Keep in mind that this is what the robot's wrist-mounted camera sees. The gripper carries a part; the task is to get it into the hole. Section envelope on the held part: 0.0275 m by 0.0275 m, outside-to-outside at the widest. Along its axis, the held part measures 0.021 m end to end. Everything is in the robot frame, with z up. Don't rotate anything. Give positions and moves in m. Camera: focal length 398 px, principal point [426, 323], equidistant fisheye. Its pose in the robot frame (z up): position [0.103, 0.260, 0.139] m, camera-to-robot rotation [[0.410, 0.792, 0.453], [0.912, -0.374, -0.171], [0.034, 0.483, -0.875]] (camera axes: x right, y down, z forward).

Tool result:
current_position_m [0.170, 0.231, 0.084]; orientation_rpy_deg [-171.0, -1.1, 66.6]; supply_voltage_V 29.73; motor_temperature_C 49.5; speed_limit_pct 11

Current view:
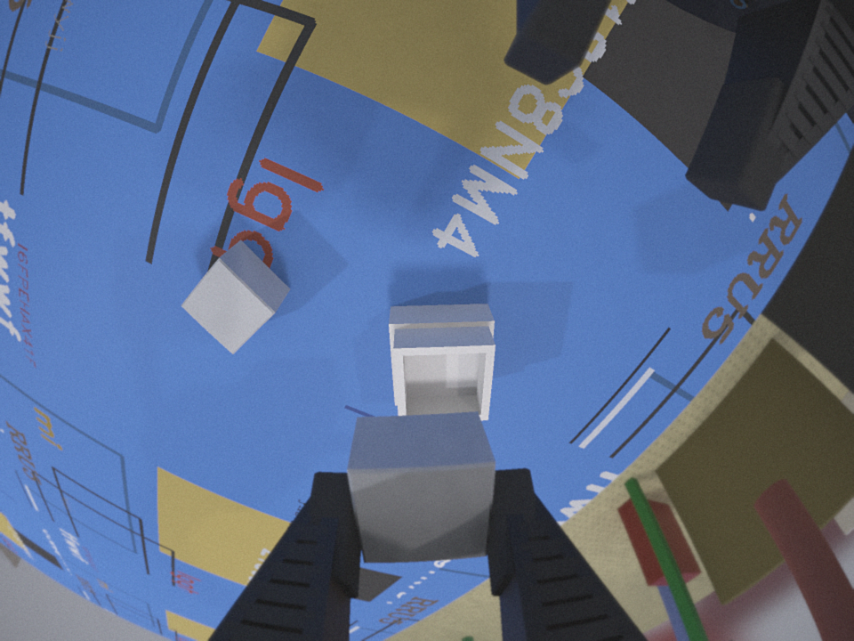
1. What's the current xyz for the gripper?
[0.170, 0.231, 0.084]
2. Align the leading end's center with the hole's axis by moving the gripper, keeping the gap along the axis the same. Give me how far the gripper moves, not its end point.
[0.016, 0.003, 0.000]
